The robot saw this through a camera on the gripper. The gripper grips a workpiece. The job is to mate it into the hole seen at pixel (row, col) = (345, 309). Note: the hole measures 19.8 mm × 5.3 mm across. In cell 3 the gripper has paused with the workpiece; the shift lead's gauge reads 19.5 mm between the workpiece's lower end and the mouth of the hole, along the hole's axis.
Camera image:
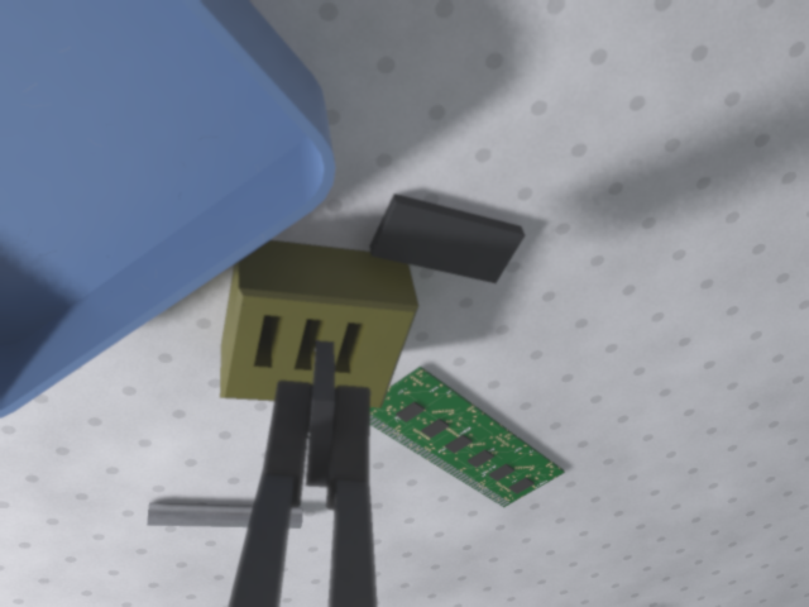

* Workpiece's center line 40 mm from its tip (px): (320, 443)

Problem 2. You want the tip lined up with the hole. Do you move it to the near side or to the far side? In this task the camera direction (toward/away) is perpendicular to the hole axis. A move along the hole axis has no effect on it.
Far side

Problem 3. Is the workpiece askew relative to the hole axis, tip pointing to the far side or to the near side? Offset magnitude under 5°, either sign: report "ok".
Far side

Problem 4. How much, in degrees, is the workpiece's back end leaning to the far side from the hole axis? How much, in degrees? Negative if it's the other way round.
-29
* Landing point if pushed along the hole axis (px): (316, 323)
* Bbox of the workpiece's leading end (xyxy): [310, 340, 334, 413]
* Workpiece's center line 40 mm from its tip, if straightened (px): (336, 516)

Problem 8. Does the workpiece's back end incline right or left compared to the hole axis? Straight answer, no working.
Left

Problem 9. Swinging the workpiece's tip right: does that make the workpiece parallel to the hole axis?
No
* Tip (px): (322, 377)

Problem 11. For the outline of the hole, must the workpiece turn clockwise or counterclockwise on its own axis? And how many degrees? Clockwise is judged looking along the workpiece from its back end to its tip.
Clockwise, 6°

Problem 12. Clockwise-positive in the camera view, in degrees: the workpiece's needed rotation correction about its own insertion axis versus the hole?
6°

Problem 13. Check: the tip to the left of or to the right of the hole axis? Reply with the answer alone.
Right
